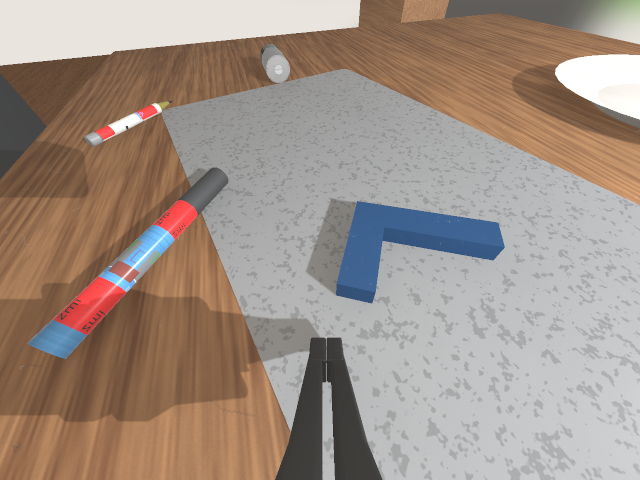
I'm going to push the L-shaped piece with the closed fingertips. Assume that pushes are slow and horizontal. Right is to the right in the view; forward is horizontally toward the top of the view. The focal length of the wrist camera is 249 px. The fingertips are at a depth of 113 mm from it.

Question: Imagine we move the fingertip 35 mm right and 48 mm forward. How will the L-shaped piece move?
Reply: It slides along with almost no turn.
